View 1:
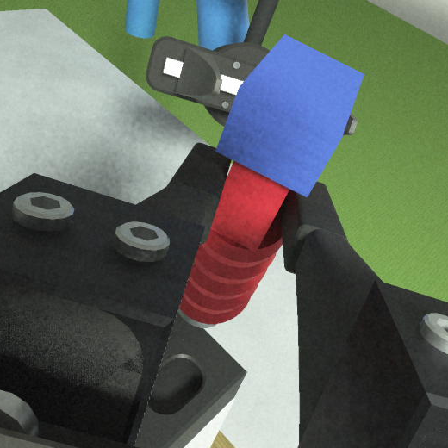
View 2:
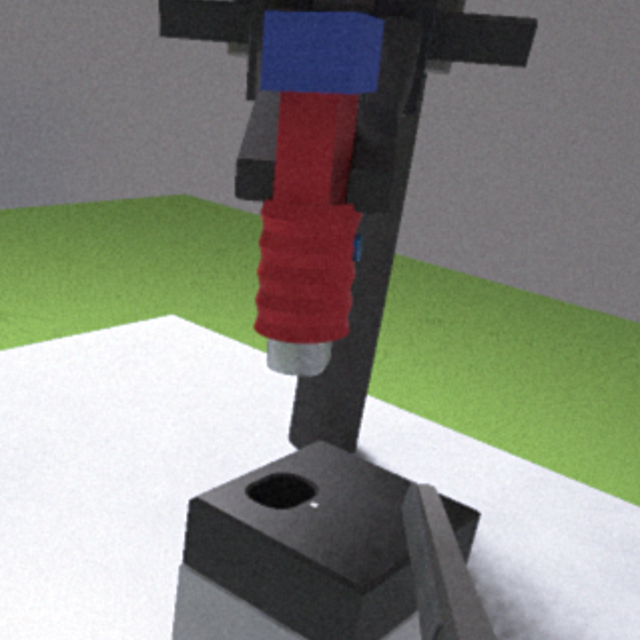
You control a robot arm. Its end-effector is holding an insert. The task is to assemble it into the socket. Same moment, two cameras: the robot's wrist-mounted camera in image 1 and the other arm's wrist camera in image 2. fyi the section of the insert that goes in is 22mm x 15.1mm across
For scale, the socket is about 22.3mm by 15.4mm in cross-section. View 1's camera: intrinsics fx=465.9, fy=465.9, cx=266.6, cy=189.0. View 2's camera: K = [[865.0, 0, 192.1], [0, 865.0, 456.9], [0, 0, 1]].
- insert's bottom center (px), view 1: (205, 298)
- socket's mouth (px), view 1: (174, 382)
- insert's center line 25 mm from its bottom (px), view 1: (228, 250)
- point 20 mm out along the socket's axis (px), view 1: (184, 353)
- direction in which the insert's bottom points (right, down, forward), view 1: [-0.34, 0.70, 0.63]
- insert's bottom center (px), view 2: (298, 363)
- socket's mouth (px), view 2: (282, 490)
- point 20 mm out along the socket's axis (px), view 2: (292, 428)
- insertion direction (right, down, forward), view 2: [-0.09, 0.89, 0.45]
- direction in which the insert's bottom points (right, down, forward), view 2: [-0.03, 0.91, 0.42]
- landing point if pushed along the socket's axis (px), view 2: (276, 500)
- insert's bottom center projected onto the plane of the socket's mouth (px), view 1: (182, 366)
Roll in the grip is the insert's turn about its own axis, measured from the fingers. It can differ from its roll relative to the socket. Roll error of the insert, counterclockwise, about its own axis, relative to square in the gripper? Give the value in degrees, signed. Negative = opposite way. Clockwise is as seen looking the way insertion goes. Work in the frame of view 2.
-10
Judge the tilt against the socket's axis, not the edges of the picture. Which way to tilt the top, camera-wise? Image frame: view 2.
Toward the camera.
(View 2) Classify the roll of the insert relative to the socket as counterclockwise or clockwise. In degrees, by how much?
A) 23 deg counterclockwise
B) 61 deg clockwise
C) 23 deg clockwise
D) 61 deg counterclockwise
A
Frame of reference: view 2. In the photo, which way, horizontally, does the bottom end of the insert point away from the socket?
Right
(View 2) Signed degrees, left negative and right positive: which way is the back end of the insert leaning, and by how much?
-4°
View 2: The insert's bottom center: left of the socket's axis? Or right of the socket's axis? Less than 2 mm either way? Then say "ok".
ok
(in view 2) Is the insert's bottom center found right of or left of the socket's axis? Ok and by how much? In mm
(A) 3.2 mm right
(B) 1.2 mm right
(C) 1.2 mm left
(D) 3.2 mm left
C
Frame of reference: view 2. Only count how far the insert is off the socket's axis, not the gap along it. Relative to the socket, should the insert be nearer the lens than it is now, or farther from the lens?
Farther
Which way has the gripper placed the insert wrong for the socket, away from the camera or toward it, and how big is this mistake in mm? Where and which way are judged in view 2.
Toward the camera, 7.0 mm.
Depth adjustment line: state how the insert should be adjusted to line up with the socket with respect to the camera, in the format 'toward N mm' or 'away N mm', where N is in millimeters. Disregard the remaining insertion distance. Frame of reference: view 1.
toward 7.0 mm
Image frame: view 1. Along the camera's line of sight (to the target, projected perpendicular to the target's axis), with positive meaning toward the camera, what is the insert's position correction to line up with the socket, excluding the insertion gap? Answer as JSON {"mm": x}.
{"mm": 7.0}
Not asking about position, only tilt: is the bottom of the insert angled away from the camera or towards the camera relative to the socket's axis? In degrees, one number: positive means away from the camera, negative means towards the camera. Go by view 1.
2
